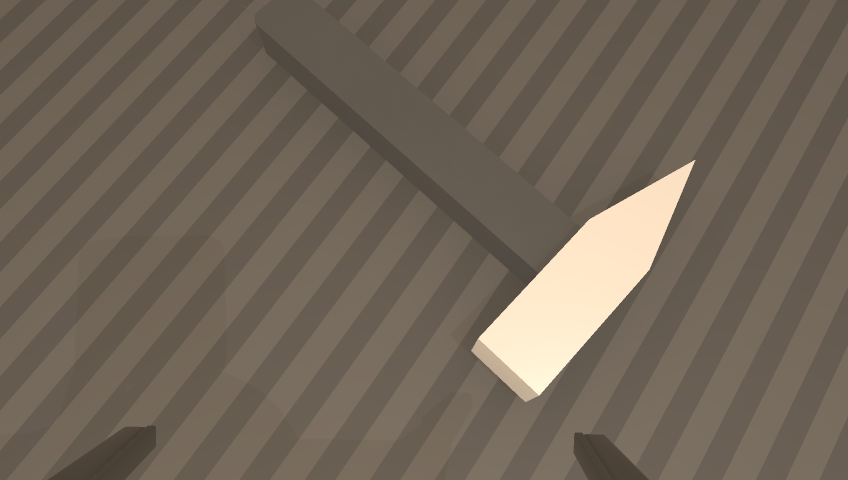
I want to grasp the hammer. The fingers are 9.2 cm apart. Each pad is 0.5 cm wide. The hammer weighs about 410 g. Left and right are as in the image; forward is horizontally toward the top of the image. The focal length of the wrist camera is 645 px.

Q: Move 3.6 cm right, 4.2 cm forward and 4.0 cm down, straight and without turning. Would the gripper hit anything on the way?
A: No

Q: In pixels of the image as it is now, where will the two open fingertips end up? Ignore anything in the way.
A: (345, 294) and (649, 300)

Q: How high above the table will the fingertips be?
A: 3.6 cm

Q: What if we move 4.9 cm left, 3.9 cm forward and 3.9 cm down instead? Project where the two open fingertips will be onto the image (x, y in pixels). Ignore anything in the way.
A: (56, 303) and (368, 309)
